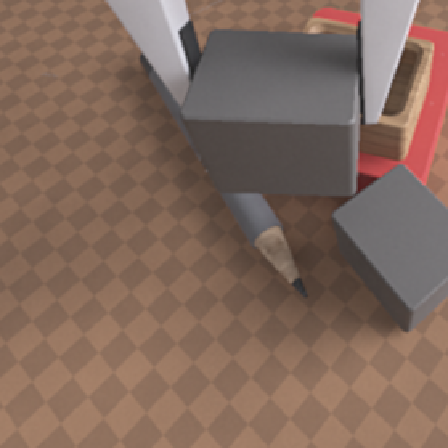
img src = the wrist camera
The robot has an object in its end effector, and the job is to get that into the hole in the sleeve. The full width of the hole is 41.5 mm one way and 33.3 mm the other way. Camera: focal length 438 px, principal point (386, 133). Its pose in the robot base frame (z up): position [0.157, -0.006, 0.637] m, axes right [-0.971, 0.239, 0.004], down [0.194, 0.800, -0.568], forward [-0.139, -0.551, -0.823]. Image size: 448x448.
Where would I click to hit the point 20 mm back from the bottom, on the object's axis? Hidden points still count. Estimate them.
(284, 105)
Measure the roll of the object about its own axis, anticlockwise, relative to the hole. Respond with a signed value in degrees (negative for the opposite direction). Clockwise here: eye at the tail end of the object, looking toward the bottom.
16.4
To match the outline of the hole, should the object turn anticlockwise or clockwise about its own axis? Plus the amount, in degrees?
Clockwise, 16.4°
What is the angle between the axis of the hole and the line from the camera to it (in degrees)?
43.4°
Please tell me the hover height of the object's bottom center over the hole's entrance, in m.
0.0095 m
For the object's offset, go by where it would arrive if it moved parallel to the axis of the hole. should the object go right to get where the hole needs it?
yes
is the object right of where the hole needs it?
no
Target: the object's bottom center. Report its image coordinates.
(292, 151)
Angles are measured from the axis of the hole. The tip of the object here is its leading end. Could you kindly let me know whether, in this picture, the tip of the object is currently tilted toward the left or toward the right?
The tip is tilted toward the left.
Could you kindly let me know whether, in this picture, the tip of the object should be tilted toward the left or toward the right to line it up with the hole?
The tip should be tilted toward the right.
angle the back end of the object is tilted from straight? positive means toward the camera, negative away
-2.3°
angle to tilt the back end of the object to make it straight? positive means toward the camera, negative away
+2.3°
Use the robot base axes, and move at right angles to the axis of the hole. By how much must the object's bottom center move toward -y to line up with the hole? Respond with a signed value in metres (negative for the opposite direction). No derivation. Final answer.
0.0373
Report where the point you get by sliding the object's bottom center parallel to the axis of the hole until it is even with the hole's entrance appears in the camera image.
(298, 167)
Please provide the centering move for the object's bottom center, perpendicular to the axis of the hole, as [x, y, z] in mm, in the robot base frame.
[-24.9, -37.3, 0.0]
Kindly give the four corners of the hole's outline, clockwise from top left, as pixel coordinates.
(317, 25), (420, 47), (396, 114), (282, 87)
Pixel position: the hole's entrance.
(353, 66)
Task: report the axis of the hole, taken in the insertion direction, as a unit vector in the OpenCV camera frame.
[0.00, 0.57, 0.82]
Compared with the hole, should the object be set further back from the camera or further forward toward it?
Further back
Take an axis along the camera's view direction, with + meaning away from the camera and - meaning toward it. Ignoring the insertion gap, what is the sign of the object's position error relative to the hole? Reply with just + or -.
-
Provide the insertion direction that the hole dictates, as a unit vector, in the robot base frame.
[0.00, 0.00, -1.00]
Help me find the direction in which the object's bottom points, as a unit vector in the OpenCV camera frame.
[-0.06, 0.61, 0.79]
